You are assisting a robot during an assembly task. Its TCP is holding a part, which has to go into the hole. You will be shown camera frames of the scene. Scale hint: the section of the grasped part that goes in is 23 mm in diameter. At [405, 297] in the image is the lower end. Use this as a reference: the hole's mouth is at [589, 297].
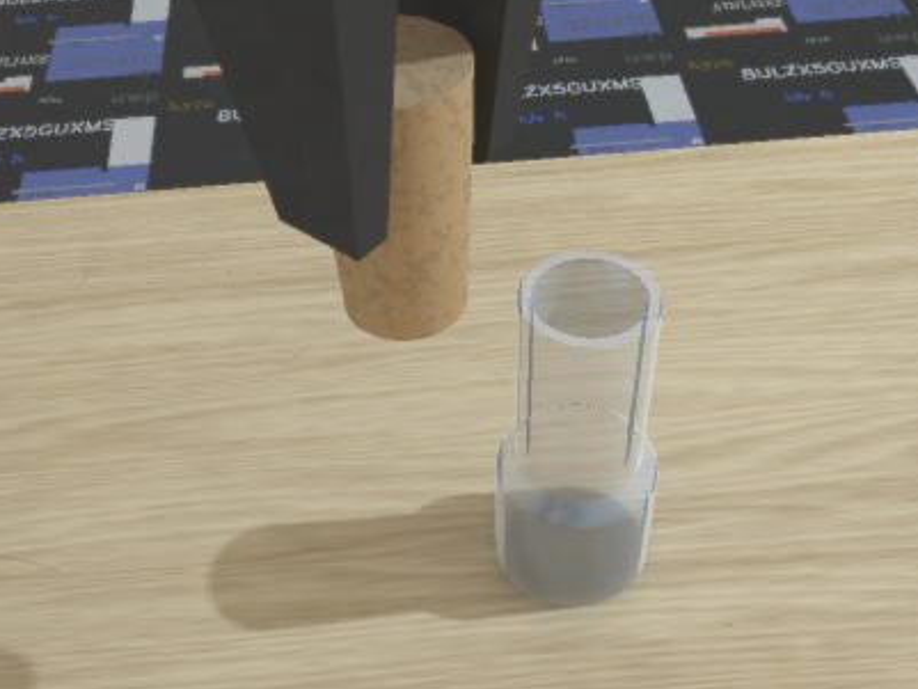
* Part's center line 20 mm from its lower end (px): [398, 202]
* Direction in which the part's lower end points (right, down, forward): [0.04, 0.65, 0.76]

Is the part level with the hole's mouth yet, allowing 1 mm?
No
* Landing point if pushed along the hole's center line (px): [413, 393]
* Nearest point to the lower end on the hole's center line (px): [597, 200]

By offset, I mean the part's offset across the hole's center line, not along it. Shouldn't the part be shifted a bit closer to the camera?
No

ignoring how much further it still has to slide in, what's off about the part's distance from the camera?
it's too close
